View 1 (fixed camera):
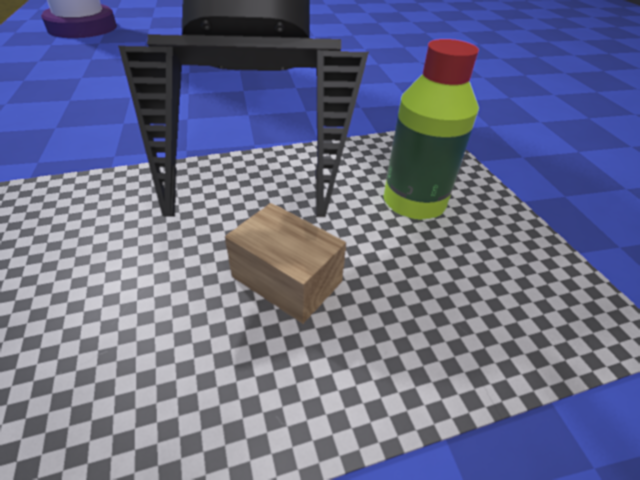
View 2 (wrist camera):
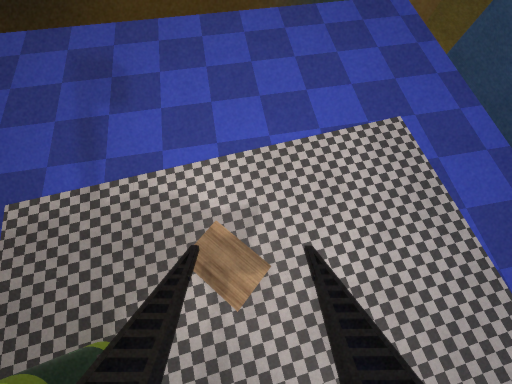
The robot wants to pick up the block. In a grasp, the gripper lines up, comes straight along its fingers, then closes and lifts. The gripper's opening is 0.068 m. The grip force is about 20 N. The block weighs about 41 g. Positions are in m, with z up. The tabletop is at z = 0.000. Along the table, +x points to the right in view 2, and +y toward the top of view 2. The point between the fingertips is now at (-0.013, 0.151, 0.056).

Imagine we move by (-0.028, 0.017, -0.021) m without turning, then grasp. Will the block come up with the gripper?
No.

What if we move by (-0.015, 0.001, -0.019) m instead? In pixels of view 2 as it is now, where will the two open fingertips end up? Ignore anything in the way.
(183, 250) and (277, 250)

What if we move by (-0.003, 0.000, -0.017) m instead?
(199, 250) and (294, 250)
